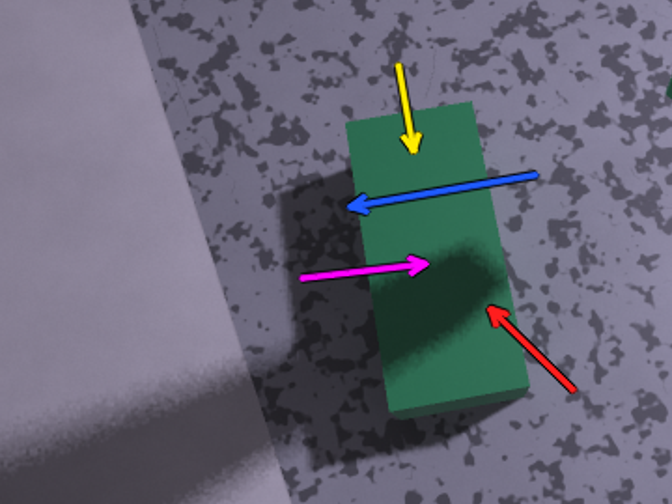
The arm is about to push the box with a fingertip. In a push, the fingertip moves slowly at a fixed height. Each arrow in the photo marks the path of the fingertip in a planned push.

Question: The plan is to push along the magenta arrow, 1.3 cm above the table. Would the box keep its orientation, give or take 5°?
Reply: Yes.
